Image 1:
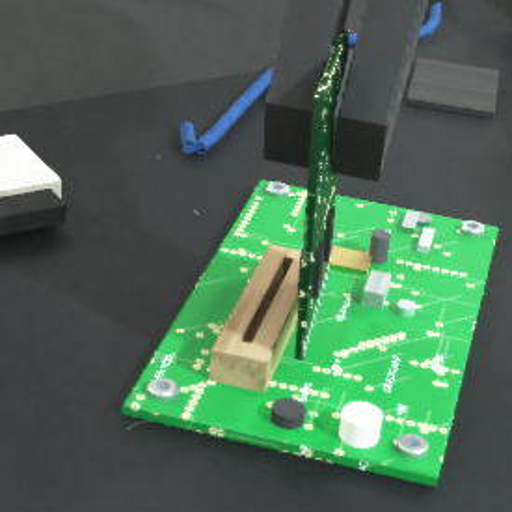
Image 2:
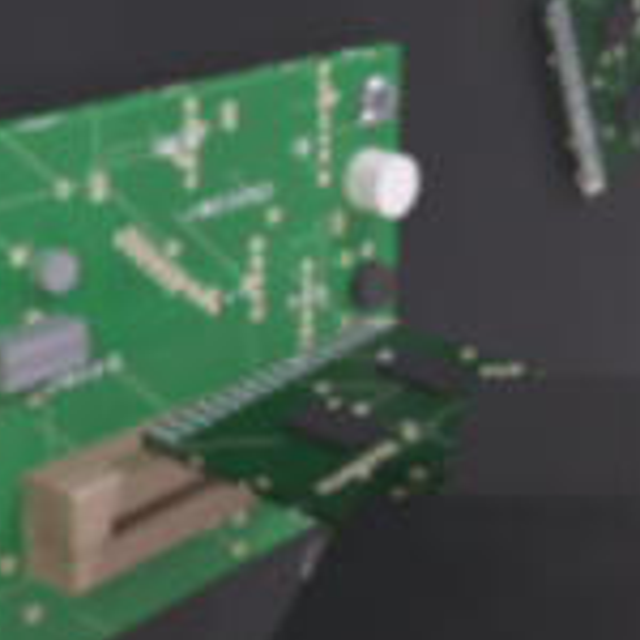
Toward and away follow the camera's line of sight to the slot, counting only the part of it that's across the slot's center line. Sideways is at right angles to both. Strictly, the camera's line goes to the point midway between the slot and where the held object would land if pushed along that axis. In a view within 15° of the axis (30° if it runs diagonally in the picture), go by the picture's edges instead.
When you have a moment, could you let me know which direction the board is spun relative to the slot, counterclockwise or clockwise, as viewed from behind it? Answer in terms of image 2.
Counterclockwise
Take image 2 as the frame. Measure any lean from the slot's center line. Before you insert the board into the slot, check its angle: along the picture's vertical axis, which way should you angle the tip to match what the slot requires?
Down
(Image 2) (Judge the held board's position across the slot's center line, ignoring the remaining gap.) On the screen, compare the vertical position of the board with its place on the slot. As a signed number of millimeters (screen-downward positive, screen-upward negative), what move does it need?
+9.6 mm
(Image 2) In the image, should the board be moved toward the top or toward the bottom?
Bottom
